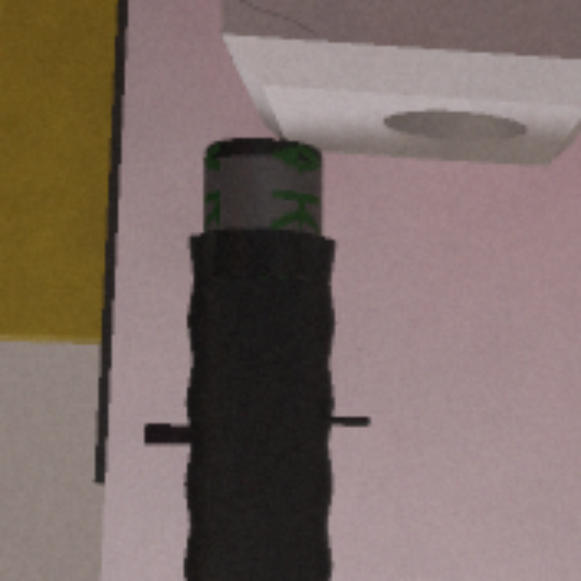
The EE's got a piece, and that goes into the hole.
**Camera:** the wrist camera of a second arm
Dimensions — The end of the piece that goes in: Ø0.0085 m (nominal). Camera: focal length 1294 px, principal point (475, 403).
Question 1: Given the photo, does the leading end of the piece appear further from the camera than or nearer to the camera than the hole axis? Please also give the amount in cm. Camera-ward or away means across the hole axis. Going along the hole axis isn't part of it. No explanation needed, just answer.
1.21 cm further

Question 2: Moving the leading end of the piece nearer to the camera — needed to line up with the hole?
Yes

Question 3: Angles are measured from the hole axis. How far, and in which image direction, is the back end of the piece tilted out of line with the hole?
2° to the right

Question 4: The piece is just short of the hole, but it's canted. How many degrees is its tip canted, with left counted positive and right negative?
+2°

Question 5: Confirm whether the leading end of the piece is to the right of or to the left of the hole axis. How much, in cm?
1.28 cm left

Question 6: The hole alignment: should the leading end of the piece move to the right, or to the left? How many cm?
1.28 cm right

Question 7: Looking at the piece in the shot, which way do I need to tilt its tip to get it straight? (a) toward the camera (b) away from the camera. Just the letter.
a

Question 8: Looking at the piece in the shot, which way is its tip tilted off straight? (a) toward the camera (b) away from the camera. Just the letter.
b
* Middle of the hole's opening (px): (455, 126)
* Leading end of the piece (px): (264, 150)
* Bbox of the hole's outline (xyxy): [383, 110, 527, 140]
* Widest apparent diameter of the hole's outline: 144 px
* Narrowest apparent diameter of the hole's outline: 29 px
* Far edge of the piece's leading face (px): (267, 162)
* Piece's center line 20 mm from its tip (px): (260, 427)

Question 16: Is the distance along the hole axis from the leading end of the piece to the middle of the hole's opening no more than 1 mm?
Yes
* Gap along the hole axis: 0.03 cm
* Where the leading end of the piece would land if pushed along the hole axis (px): (264, 145)
